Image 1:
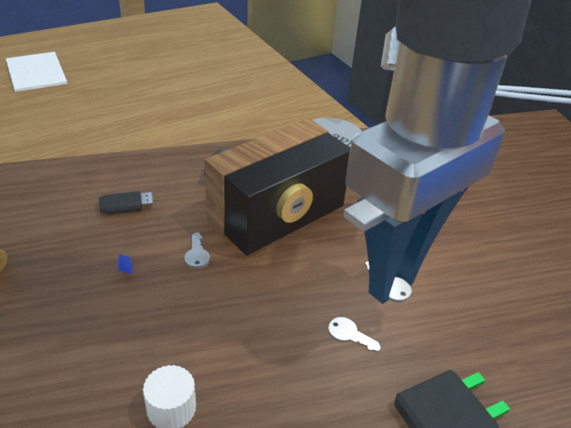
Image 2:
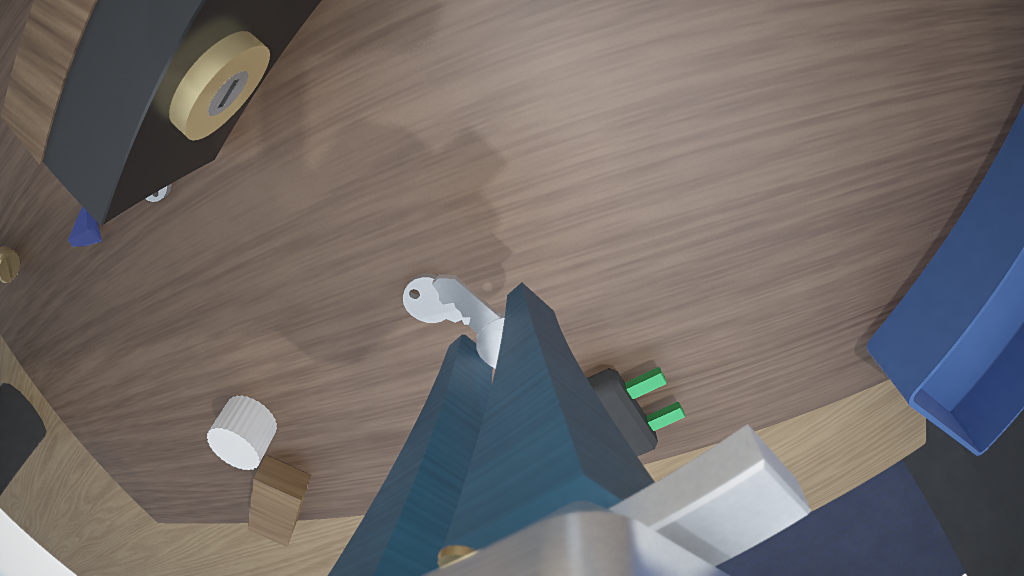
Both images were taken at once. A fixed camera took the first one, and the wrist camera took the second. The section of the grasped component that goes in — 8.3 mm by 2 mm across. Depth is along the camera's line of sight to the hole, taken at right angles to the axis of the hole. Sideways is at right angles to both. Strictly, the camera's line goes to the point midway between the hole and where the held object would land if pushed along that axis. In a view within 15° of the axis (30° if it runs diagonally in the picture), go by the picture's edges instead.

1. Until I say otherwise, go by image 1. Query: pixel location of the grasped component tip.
(366, 263)
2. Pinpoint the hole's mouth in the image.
(297, 205)
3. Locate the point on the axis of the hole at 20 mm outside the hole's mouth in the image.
(315, 220)
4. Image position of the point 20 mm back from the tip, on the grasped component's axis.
(387, 282)
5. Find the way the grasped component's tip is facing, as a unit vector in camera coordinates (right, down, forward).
[-0.61, -0.57, 0.55]
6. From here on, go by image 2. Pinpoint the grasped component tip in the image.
(435, 279)
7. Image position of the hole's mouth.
(228, 93)
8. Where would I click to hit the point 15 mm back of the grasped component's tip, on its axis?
(477, 314)
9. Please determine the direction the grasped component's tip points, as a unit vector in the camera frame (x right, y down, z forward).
[-0.69, -0.62, -0.37]
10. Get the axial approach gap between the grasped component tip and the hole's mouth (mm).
73.0
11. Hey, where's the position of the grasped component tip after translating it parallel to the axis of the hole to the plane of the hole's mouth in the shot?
(226, 96)
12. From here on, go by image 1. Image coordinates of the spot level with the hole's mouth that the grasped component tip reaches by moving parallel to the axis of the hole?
(296, 206)
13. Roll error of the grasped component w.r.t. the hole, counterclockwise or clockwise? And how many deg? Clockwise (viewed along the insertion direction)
1° clockwise
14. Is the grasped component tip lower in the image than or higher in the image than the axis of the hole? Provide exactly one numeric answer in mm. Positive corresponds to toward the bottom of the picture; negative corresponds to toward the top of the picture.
+0.7
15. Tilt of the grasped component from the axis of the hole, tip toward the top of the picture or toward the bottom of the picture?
Up
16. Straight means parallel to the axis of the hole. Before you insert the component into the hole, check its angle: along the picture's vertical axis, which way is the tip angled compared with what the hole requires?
Up
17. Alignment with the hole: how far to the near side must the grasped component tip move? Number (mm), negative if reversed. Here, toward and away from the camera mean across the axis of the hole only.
-0.4
